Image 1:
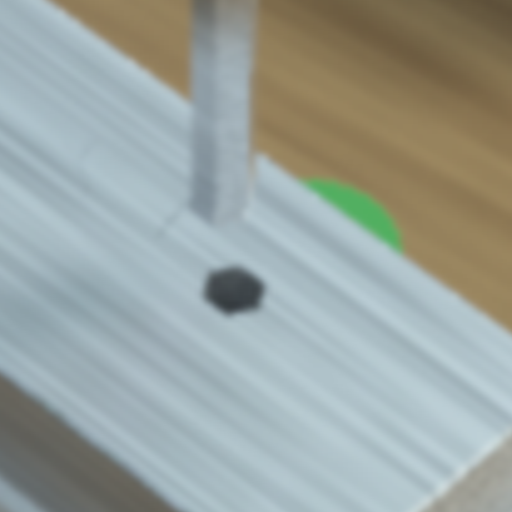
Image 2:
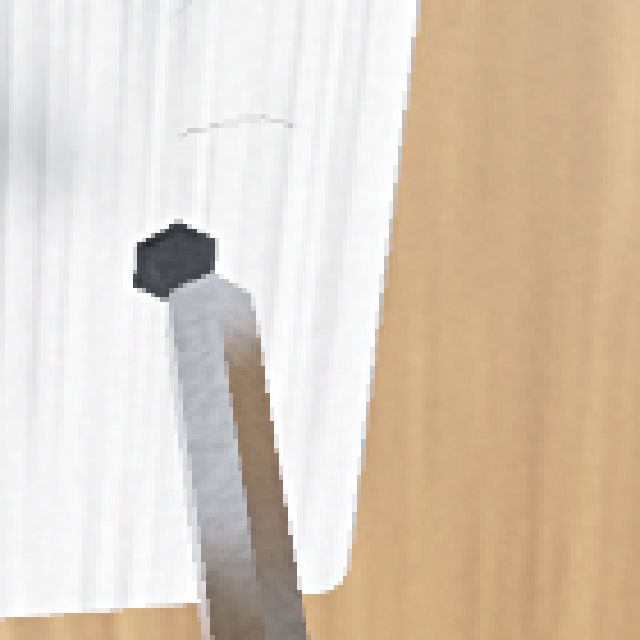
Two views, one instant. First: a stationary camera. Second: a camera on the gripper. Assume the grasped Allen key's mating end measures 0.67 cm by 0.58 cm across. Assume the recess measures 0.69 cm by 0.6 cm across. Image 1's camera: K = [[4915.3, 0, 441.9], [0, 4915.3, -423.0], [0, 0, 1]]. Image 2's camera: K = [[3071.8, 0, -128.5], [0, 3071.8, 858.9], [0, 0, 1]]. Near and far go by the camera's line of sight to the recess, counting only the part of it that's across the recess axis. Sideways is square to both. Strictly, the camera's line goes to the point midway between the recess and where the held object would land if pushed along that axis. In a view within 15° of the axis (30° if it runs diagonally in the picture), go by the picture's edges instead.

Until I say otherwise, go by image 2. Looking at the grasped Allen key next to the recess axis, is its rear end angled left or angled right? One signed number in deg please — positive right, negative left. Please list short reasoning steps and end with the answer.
Tip at (208, 310)
30 mm back along its center line: (246, 581)
If it were straight, that would be at (306, 567)
The difference has a component of 60.8 px left
At about 16.37 px/mm, that's 60.8 / 16.37 = 3.7 mm
Its rear end leans asin(3.7 / 30) = 7° that way, so its tip points right
So: -7
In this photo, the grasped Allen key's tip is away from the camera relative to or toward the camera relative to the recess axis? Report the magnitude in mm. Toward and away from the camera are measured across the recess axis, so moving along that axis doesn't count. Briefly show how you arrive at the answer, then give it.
Image 2: tip at (208, 310), recess at (175, 262)
Image 1: tip at (222, 204), recess at (233, 290)
Let g be the gap along the axis, d the offset away from image 2's camera, and s the offset to the right in image 2
s ≈ 1.0 mm
In image 2 it looks 3.8 mm out along the axis: 0.55 g + 0.84 d = 3.8
In image 1 it looks 8.2 mm out along the axis: 0.66 g - 0.21 d + 0.72 s = 8.2
Solving: g = 10.6 mm, d = -2.4 mm
So: 2.4 mm toward
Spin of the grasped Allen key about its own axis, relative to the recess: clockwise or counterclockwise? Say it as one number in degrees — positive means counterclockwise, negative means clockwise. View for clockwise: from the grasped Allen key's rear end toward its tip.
0
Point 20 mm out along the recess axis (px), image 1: (248, 153)
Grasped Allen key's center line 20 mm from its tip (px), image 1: (223, 81)
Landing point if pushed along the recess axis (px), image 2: (177, 231)
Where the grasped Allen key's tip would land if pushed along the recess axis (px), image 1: (215, 276)
